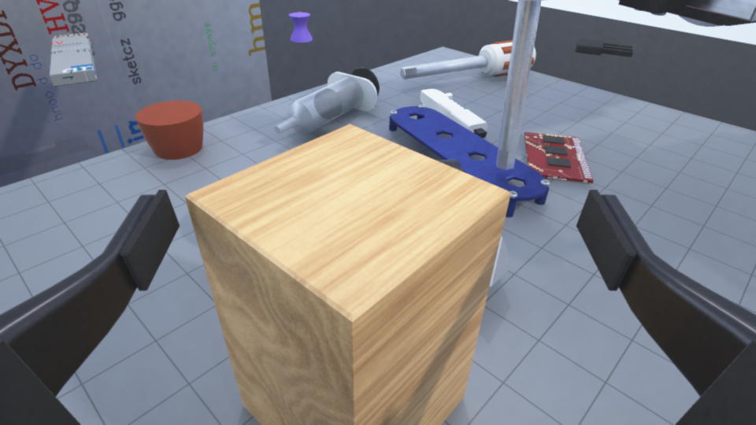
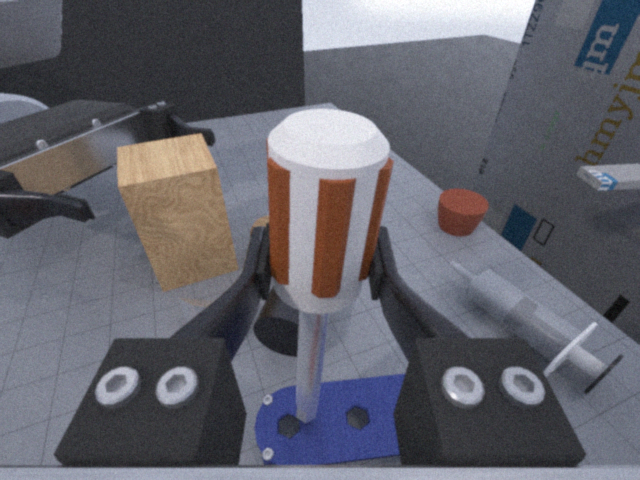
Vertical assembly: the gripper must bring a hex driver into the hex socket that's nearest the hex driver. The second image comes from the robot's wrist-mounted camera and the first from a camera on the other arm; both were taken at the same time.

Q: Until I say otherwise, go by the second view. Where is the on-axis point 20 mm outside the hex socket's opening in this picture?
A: (285, 401)

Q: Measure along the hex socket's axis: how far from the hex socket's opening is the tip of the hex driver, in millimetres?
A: 4.6 mm

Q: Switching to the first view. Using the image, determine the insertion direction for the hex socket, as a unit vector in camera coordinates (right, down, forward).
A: [-0.02, 0.81, 0.59]

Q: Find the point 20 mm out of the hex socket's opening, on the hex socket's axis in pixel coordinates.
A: (525, 143)

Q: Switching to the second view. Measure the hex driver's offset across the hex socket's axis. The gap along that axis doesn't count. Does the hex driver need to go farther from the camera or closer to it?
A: Closer to the camera, by 1.7 mm.

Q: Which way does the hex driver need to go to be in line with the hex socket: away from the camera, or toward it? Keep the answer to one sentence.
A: It needs to go toward the camera.

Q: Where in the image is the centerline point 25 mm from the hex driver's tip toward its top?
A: (308, 380)

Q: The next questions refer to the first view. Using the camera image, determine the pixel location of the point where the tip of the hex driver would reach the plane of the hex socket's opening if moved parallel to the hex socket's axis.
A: (502, 174)

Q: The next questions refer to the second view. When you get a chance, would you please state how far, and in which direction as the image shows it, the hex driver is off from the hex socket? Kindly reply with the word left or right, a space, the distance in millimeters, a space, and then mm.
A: right 7.4 mm

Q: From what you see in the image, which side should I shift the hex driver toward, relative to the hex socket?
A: The left

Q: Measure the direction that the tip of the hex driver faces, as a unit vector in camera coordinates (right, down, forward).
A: [-0.06, 0.77, 0.63]

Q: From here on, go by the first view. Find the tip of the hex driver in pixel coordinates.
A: (504, 166)

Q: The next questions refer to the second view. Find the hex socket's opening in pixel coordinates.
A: (288, 424)

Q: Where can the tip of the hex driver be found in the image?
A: (306, 412)

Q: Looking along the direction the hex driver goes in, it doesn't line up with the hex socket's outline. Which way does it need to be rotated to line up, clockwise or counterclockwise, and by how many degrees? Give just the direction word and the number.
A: counterclockwise 6

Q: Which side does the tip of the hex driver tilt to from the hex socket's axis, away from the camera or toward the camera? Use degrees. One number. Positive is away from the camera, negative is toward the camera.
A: 0

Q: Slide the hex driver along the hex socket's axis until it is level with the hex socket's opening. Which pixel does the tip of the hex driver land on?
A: (306, 417)

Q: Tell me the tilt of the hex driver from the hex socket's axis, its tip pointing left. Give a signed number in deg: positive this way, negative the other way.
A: +4

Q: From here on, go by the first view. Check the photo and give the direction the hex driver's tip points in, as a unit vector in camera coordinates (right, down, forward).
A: [0.02, 0.84, 0.54]

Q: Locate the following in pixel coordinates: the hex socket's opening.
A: (516, 180)
